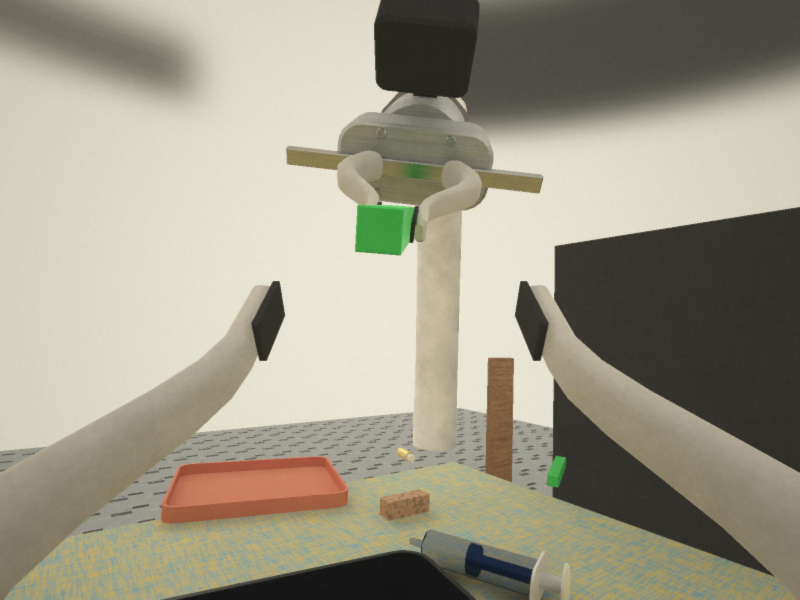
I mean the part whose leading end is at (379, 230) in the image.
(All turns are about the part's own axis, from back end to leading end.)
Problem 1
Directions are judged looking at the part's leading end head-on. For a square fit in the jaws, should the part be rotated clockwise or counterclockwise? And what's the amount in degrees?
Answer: clockwise, 2°
